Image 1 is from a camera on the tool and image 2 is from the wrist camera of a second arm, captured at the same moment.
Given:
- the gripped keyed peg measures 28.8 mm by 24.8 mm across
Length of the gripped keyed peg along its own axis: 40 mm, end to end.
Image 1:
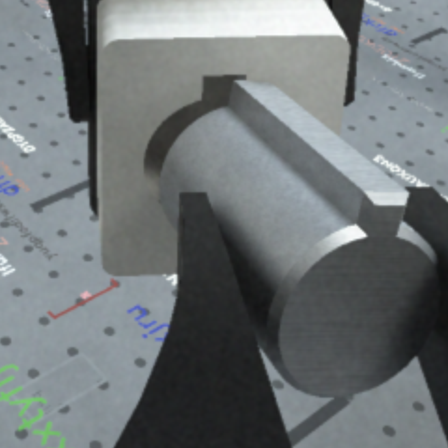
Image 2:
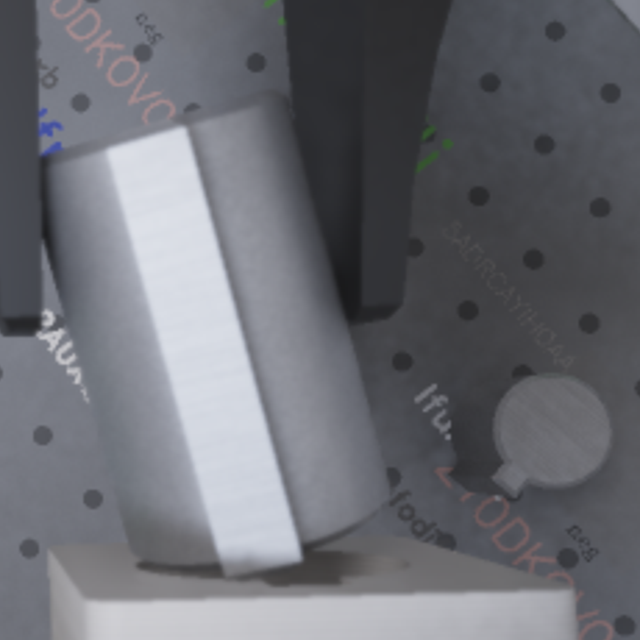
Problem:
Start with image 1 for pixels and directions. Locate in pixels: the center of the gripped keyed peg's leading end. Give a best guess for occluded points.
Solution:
x=228, y=173

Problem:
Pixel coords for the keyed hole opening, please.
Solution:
x=219, y=162

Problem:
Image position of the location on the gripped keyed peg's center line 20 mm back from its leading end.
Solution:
x=287, y=236

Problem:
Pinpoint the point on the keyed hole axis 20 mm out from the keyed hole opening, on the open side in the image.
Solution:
x=241, y=243

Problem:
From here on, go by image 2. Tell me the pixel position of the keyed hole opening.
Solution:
x=269, y=563

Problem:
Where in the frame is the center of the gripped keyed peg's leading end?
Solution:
x=259, y=526

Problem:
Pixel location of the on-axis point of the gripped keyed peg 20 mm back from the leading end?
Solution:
x=204, y=325

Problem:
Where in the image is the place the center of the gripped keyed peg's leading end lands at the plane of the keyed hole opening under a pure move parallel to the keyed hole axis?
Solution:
x=261, y=564

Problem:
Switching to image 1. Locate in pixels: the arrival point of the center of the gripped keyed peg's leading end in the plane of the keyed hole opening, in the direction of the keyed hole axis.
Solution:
x=224, y=160

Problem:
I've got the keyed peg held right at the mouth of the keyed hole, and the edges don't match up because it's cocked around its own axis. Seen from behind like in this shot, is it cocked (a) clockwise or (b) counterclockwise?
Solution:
a

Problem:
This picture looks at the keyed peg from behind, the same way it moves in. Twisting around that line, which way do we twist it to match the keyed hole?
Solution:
Counterclockwise.

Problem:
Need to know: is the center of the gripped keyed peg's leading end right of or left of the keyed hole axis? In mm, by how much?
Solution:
0.9 mm right

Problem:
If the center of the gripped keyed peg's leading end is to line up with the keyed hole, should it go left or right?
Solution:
left

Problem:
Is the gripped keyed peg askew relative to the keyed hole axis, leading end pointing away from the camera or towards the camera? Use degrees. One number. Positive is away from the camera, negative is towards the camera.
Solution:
+4.3

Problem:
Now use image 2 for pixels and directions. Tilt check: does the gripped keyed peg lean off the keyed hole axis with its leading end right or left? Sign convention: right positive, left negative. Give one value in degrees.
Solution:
+12.2
